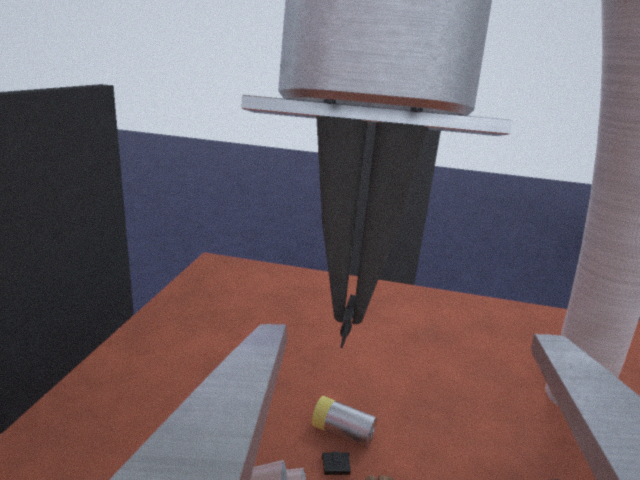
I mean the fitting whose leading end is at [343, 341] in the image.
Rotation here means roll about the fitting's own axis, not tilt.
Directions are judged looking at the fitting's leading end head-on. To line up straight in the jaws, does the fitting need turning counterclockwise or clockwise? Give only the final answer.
counterclockwise

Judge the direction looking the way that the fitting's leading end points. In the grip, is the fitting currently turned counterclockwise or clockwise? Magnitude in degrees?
counterclockwise, 12 degrees

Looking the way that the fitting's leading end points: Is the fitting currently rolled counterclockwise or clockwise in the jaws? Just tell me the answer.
counterclockwise
